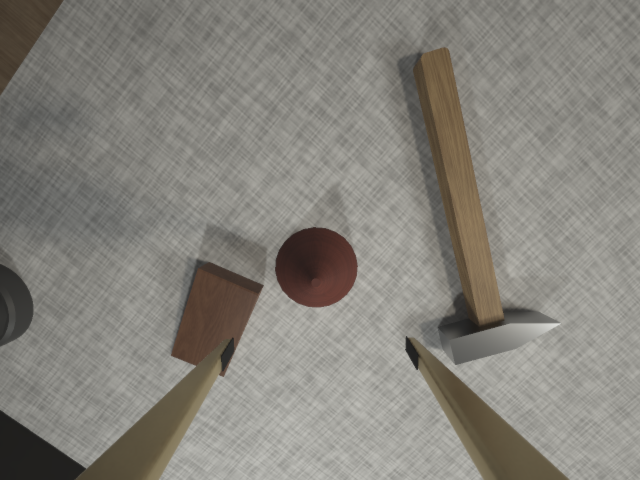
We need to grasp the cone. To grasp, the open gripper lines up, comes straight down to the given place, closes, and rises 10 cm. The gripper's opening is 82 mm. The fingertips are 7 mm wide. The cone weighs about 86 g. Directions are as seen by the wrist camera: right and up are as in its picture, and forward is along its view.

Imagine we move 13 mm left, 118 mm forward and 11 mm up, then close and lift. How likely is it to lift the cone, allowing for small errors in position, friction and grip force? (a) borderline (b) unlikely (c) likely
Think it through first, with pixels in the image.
Open fingertips: (260, 283) and (351, 282)
Their height above the table: 28 mm
Way in: clear.
The fingers overlap it by 20 mm from their tips.
They meet a corner or a slope.
That's too steep for friction to hold.
Answer: b

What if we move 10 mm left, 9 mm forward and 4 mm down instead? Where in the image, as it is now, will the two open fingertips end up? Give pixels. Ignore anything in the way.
(220, 345) and (380, 344)

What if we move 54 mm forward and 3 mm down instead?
(258, 319) and (380, 318)
